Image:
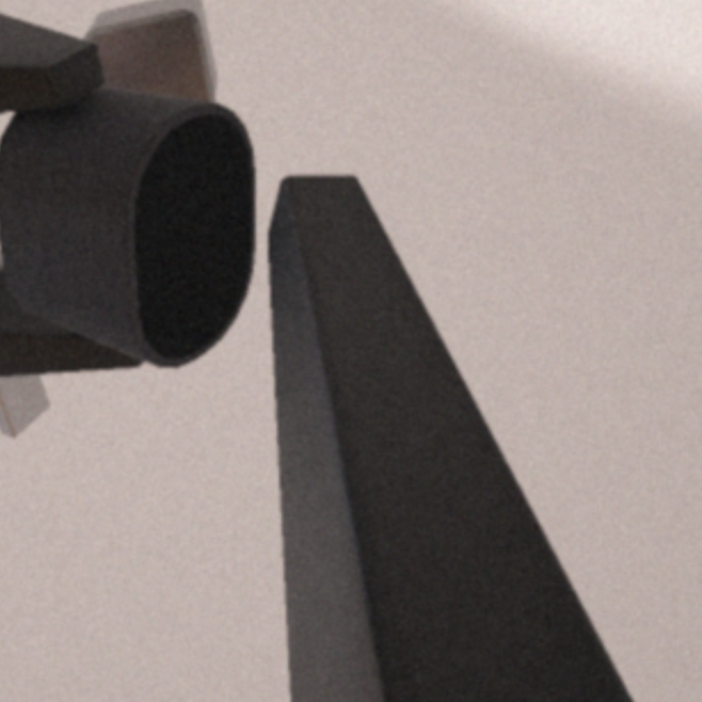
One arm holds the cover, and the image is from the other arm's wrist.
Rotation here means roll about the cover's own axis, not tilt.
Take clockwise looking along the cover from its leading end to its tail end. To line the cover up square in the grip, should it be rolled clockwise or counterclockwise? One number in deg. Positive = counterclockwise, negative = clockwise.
10
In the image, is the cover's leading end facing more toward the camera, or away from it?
Toward
